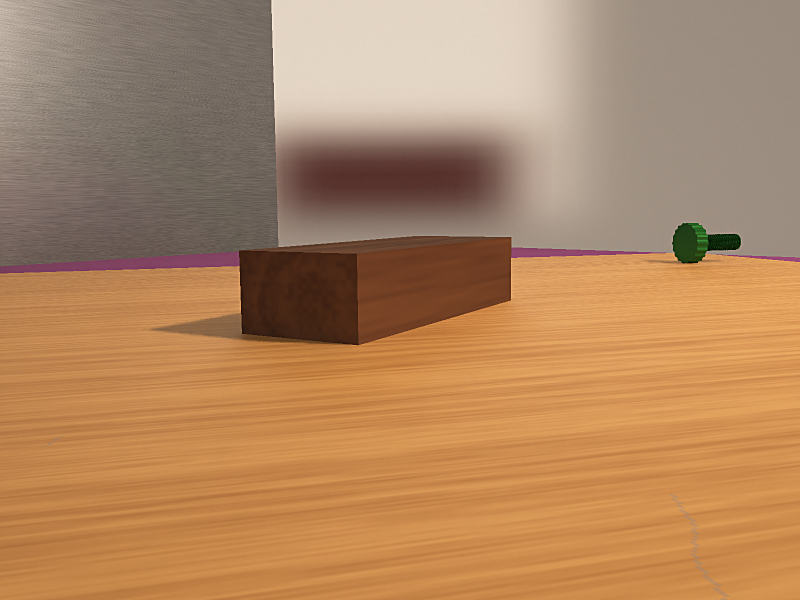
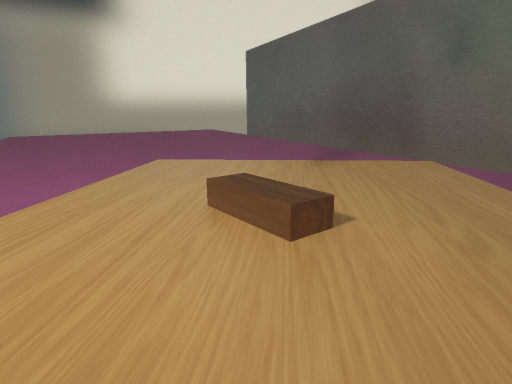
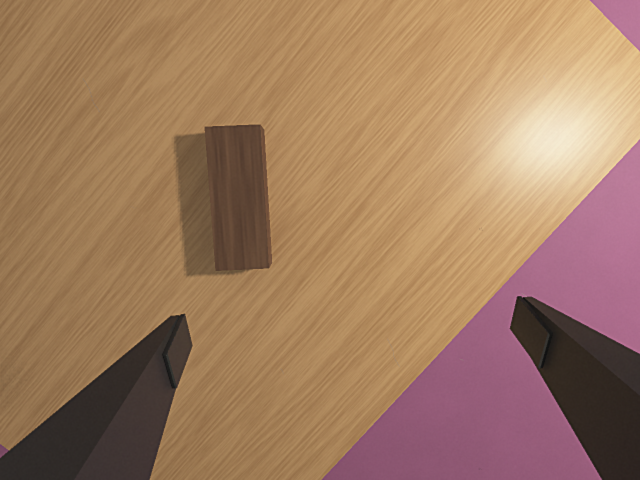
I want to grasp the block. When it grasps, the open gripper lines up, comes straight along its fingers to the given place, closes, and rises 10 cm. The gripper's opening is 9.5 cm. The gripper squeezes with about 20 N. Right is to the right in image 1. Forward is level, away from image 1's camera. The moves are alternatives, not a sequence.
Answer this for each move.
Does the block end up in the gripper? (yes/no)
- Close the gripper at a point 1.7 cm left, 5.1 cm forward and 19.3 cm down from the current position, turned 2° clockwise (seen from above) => yes
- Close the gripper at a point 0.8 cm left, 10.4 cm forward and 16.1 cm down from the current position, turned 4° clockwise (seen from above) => no
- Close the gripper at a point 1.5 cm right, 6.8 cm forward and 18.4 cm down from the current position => no
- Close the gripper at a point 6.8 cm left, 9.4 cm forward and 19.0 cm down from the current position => no
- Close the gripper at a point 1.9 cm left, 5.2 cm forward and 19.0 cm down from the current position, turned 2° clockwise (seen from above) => yes
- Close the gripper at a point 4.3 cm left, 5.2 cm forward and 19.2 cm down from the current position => yes
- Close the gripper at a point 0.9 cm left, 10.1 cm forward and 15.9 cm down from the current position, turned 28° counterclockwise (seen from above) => no
